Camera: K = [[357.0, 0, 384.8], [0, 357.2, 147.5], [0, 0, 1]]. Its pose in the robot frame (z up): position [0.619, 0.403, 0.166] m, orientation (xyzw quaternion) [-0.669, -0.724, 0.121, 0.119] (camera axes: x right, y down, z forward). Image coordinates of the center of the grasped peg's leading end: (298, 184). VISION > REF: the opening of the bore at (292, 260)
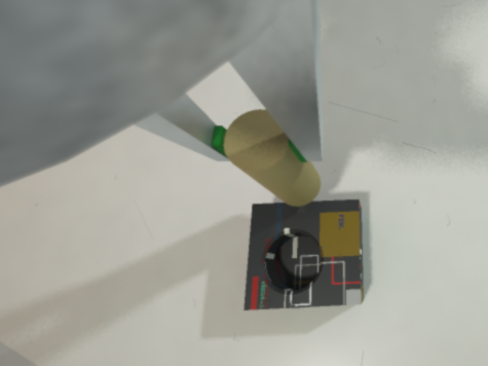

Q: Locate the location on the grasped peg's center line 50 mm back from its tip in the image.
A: (262, 144)
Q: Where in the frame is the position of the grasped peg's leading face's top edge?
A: (300, 163)
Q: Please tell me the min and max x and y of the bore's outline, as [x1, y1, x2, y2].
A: [263, 232, 320, 291]
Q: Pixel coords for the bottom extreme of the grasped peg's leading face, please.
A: (297, 206)
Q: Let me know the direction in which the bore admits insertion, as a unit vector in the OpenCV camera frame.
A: [-0.01, 0.33, 0.94]
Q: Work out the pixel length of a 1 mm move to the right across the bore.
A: 2.4
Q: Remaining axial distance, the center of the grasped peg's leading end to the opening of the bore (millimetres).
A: Can't tell exactly from nearly end-on: about 2 to 19 mm. A side view would help.
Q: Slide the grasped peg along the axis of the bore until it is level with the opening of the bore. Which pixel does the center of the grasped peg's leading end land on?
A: (302, 188)
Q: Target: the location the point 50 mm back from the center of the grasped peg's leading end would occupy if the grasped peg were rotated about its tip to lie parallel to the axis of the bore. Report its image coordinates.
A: (262, 144)
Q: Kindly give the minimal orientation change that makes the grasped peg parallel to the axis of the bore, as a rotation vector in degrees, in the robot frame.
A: [0, 0, 0]
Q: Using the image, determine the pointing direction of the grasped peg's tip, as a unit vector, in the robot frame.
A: [0.00, 0.00, -1.00]
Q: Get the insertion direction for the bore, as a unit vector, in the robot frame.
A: [0.00, 0.00, -1.00]
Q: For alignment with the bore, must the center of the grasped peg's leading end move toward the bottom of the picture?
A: Yes
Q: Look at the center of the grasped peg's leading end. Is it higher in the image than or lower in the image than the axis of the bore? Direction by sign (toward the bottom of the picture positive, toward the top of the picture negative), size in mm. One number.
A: -31.0
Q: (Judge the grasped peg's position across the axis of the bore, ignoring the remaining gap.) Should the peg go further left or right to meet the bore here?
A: left
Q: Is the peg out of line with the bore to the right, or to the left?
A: right
